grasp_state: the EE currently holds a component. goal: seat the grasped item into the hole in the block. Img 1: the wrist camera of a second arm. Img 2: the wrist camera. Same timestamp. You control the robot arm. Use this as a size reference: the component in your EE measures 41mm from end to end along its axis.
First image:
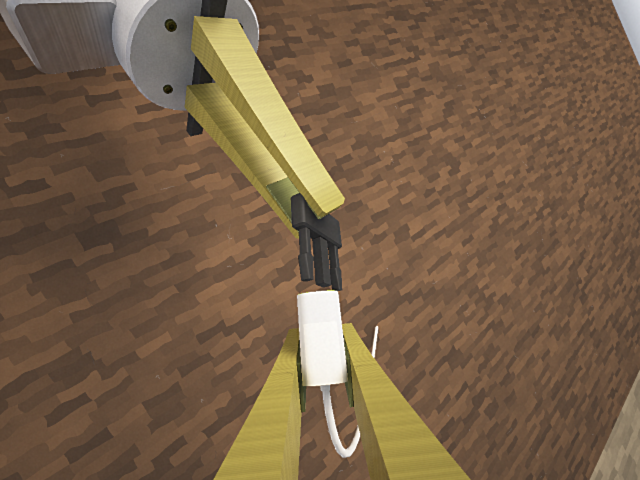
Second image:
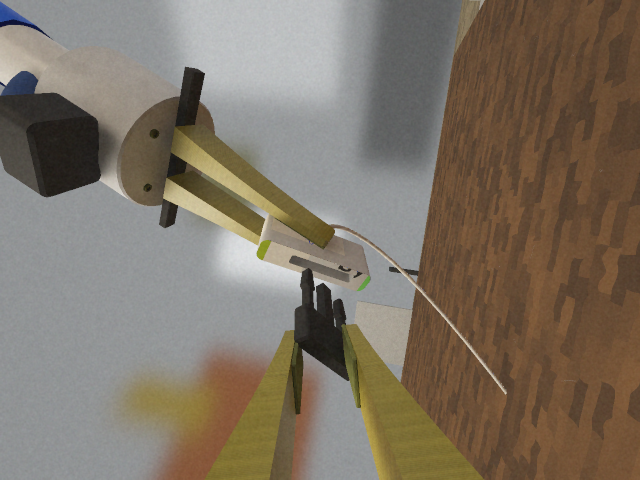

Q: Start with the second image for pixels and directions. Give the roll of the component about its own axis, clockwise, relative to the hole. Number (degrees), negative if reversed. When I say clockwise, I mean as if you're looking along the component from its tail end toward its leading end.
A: 30
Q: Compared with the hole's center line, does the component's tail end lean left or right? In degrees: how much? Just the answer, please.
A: right, 2 degrees
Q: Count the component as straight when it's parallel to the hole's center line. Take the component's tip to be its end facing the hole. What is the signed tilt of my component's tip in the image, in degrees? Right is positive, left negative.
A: -2°
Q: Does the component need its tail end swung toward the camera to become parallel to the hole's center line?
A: yes
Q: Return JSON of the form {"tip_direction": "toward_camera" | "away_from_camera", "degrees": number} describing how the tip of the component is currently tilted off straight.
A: {"tip_direction": "toward_camera", "degrees": 2}
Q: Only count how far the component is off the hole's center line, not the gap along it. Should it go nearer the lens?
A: Yes
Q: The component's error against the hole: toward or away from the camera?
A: Away
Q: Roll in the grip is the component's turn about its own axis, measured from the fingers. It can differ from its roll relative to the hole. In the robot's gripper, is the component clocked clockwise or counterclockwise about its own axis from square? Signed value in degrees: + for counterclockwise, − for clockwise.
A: 32
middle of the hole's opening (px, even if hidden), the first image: (318, 306)
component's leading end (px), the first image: (323, 285)
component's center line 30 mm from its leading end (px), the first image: (318, 227)
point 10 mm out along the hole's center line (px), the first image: (316, 284)
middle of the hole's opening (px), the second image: (321, 269)
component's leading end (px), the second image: (323, 287)
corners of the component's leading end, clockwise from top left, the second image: (301, 271), (308, 267), (343, 301), (336, 304)
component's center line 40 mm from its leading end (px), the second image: (329, 360)
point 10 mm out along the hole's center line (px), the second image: (322, 282)
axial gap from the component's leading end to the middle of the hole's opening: 9.5 mm
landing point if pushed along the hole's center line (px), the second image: (322, 274)
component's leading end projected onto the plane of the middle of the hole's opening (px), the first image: (325, 306)
